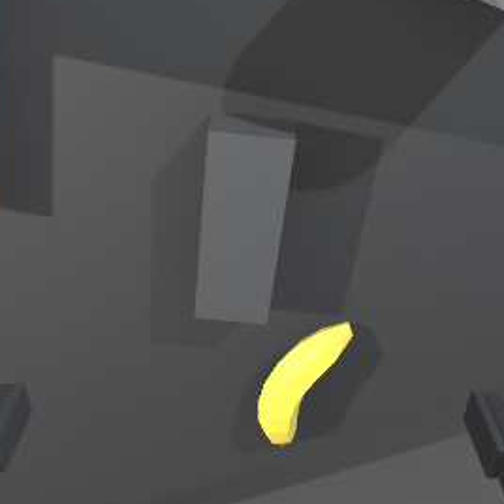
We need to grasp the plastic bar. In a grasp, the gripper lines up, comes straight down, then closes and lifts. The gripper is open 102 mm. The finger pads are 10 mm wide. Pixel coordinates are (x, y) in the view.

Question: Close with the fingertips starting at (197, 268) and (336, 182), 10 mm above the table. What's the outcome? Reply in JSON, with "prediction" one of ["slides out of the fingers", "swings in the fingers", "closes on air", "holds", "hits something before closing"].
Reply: {"prediction": "hits something before closing"}
